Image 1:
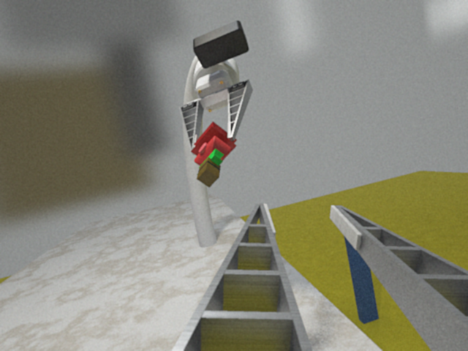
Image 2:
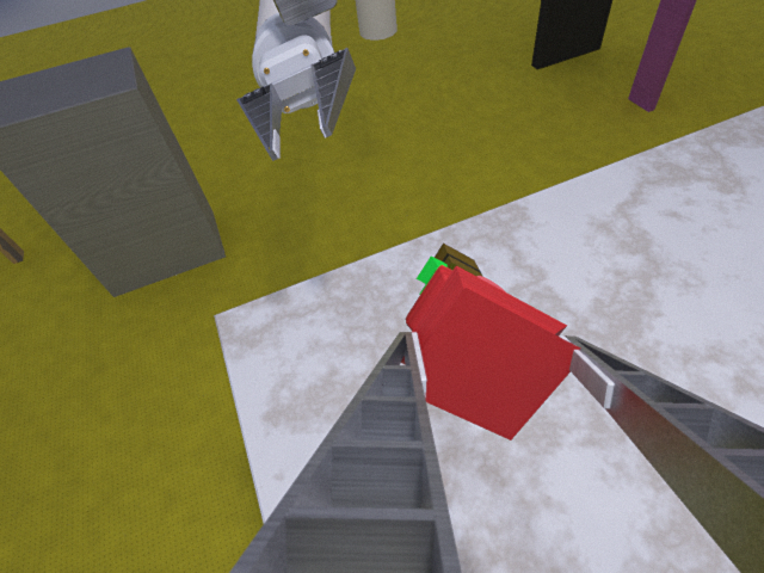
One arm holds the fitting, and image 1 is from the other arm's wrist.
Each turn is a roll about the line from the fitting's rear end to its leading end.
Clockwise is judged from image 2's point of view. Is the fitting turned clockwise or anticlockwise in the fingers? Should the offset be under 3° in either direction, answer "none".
clockwise
